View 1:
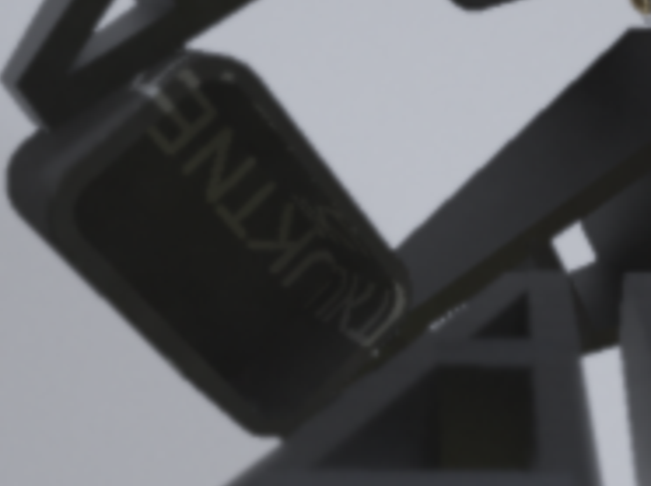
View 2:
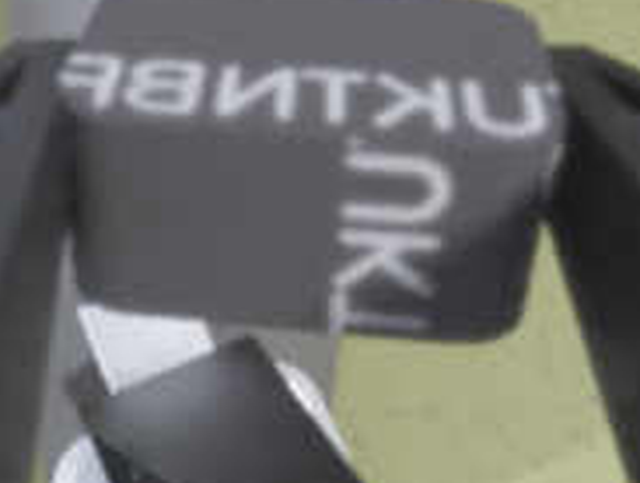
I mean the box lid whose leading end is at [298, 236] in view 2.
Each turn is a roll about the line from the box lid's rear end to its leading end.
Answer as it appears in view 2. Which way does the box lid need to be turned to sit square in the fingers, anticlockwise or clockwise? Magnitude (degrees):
Anticlockwise, 7°
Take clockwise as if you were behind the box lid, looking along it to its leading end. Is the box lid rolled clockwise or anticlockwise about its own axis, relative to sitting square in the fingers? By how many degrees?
Clockwise, 7°
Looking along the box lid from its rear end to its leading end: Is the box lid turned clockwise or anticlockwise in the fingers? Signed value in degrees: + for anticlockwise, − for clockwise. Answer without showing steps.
-7
